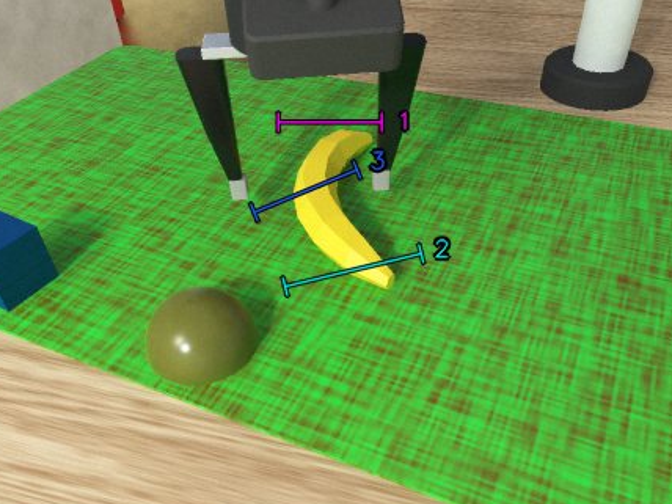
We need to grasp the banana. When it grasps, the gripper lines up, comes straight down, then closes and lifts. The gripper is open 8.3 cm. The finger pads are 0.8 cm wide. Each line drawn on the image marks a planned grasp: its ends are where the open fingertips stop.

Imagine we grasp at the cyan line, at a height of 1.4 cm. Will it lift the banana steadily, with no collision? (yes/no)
no
